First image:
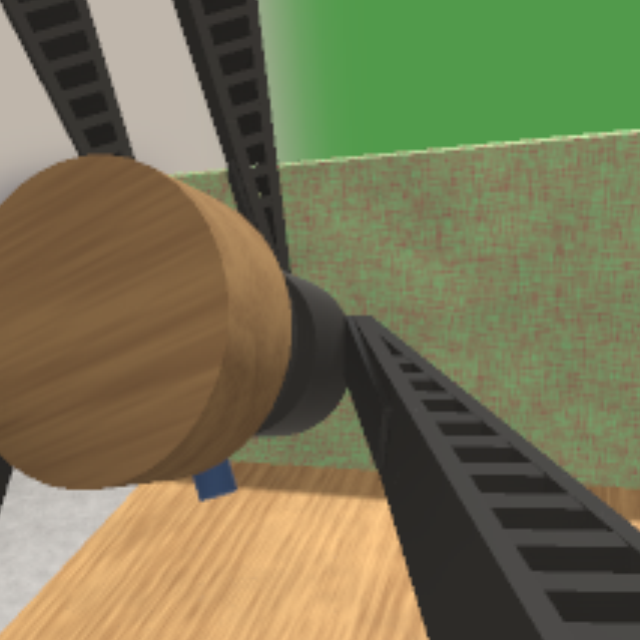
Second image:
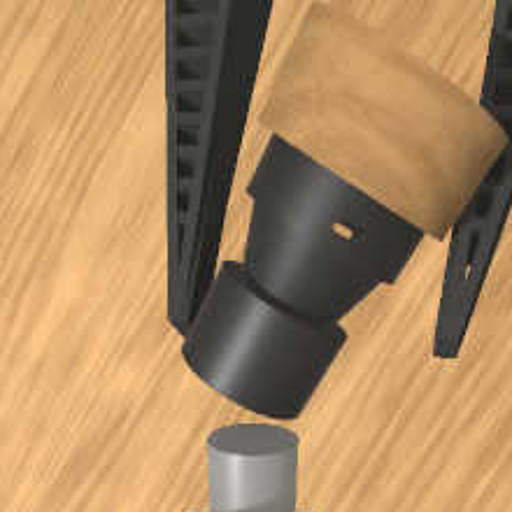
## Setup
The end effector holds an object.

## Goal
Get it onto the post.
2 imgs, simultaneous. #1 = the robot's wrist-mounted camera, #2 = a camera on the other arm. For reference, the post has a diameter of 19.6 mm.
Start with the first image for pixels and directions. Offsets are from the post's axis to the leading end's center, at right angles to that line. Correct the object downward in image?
No
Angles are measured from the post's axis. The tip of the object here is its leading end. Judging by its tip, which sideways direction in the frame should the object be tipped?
Left
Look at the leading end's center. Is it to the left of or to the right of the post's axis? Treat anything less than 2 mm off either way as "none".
Right
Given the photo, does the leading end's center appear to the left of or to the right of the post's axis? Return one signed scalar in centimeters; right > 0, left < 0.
0.74
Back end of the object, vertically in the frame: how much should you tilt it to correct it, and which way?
5°, up
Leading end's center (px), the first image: (277,355)
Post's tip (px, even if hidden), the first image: (235,287)
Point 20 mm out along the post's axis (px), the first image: (241,259)
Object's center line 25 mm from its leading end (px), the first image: (218,345)
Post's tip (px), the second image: (252,438)
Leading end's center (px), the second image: (241,381)
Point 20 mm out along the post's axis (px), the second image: (253,342)
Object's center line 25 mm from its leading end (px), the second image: (297,280)
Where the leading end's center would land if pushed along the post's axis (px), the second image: (241,412)
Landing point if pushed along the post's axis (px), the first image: (273,362)
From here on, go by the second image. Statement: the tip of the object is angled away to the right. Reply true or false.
false
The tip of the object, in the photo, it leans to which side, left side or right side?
left
